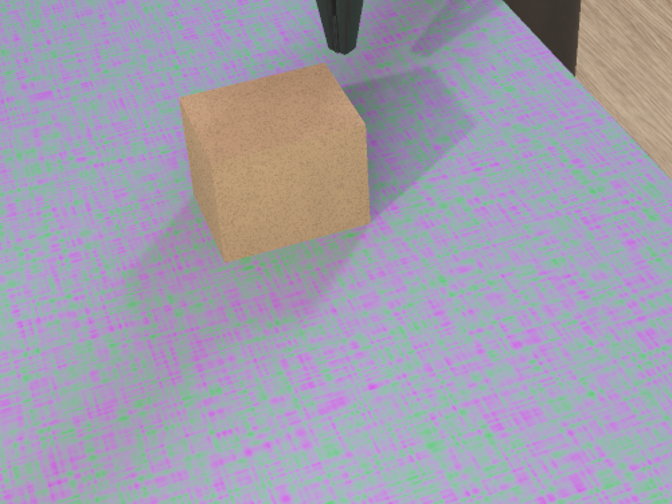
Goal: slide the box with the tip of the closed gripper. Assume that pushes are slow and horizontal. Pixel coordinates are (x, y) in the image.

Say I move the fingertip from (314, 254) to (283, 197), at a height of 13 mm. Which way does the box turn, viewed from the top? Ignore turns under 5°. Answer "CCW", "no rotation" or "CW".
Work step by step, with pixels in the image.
In the image, it goes mostly up.
The center of mass is at (275, 161). Projected to the push's height, it's at (278, 193).
The push's line passes through the center of mass.
Pushing up, through the center of mass, slides it with almost no turn.
Answer: no rotation
